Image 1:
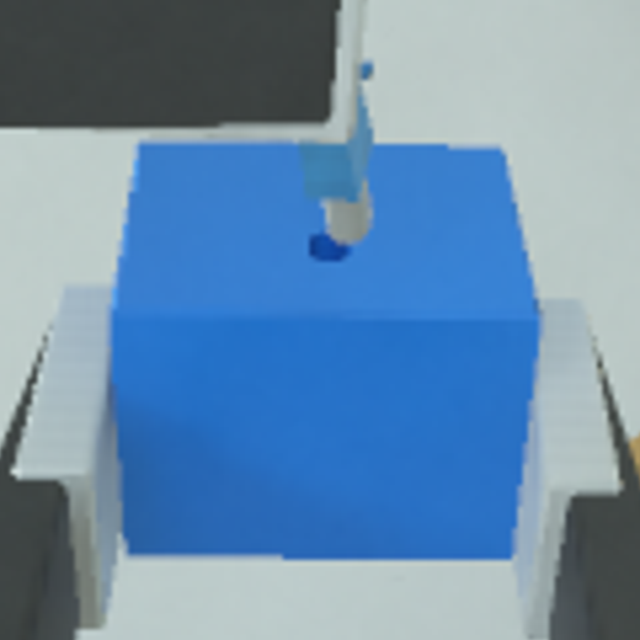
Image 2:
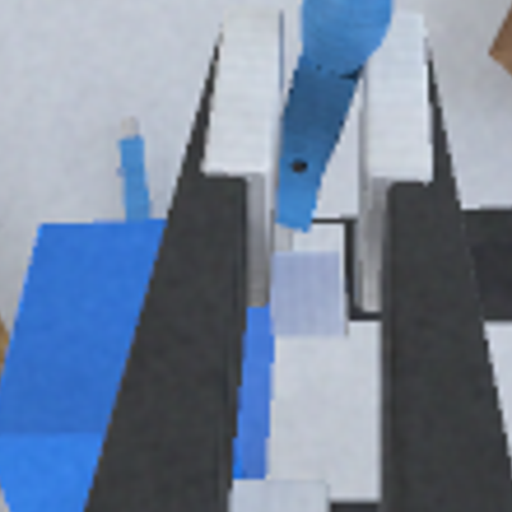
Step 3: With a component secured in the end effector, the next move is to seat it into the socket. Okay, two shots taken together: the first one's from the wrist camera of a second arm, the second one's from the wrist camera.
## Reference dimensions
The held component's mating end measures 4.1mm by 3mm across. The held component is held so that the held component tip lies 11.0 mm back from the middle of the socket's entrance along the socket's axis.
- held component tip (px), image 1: (350, 224)
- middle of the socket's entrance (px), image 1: (329, 246)
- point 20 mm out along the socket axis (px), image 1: (335, 24)
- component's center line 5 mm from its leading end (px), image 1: (342, 175)
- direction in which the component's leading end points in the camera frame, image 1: [0.11, 0.61, 0.79]
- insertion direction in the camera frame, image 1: [-0.04, 0.81, 0.59]
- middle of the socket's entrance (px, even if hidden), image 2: (166, 314)
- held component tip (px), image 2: (276, 240)
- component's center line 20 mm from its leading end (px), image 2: (308, 137)
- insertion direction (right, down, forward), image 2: [0.06, 0.78, 0.62]
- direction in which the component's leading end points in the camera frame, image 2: [-0.22, 0.65, 0.73]
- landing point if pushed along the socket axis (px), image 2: (285, 302)
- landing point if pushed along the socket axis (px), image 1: (346, 347)

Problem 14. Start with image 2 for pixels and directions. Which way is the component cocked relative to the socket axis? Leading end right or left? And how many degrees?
left, 13°

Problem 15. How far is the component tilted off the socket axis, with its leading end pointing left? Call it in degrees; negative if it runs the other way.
13

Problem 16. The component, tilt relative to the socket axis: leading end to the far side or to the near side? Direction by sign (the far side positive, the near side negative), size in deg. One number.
13

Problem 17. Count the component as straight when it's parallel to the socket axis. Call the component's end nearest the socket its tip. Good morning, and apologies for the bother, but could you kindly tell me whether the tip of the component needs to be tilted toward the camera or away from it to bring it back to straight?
Toward

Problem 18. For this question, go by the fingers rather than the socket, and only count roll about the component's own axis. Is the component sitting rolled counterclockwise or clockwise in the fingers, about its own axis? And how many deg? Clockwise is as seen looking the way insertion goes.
Hard to tell from this view: somewhere between 31° clockwise and 1° counterclockwise. A closer look or another angle would help.

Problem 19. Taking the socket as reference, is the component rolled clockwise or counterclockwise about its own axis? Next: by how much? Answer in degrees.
Unclear from this view: somewhere between 19° clockwise and 13° counterclockwise. I'd look again from closer, or from another side.

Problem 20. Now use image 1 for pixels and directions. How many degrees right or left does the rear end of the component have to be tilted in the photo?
9° right.

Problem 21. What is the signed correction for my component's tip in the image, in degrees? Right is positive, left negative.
-9°
